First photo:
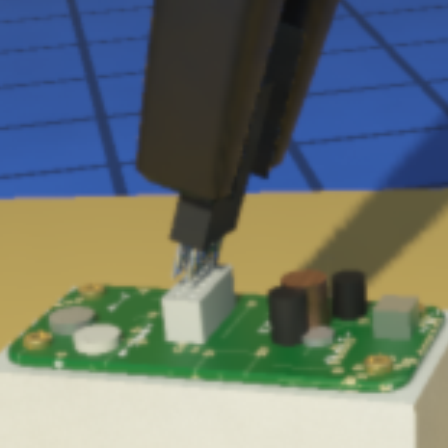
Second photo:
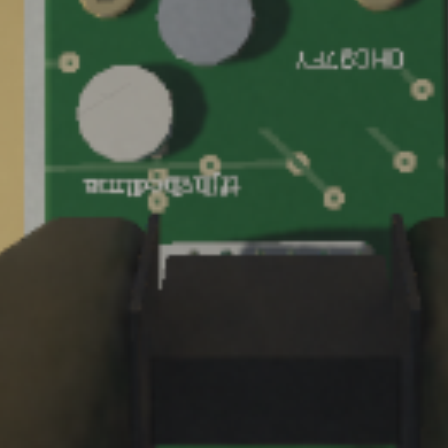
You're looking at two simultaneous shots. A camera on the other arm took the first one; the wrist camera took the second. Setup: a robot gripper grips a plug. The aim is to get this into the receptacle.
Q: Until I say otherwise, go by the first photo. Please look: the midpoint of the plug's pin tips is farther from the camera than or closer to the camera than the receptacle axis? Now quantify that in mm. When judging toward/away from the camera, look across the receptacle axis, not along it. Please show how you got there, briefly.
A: Leading end at [194, 270], receptacle at [197, 282]
Gap along the axis ≈ 1.4 mm
Pushed straight in, it lands at [195, 278]
Its miss has a component of 3.7 px farther from the camera
Scale that way ≈ 2.1 px/mm
Offset = 3.7 / 2.1 = 1.8 mm
Answer: Farther, 1.8 mm
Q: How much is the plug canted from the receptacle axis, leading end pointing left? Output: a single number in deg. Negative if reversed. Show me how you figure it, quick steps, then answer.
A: Leading end at [194, 270]
10 mm back along its center line: [207, 216]
If it were straight, that would be at [188, 214]
The difference has a component of 18.8 px right
At about 5.96 px/mm, that's 18.8 / 5.96 = 3.2 mm
Its tail end leans asin(3.2 / 10) = 19° that way, so its leading end points left
Answer: 19
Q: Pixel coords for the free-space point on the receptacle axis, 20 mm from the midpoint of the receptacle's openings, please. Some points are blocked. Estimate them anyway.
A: [186, 167]
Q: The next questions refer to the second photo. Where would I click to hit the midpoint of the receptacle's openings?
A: [259, 285]
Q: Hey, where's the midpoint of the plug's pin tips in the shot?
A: [275, 271]
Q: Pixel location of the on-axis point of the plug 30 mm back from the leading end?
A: [275, 387]
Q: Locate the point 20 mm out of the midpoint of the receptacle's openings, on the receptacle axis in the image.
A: [223, 275]
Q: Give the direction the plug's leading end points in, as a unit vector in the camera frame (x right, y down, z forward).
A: [0.00, -0.21, 0.98]
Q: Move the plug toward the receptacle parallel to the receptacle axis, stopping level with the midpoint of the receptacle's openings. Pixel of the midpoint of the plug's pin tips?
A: [277, 272]
